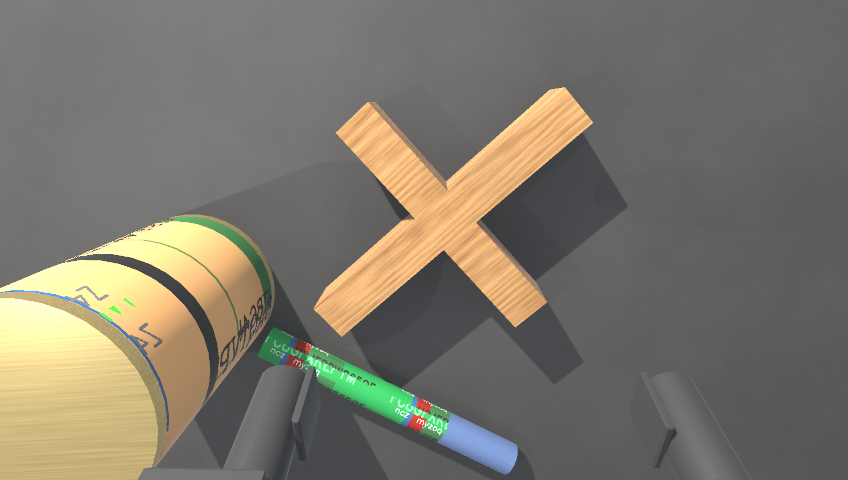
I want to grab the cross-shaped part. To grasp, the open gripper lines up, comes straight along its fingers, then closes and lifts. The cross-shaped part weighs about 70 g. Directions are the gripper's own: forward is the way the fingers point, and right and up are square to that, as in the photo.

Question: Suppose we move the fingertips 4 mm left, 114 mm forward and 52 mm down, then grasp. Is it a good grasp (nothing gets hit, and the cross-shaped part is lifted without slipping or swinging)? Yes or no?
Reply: No
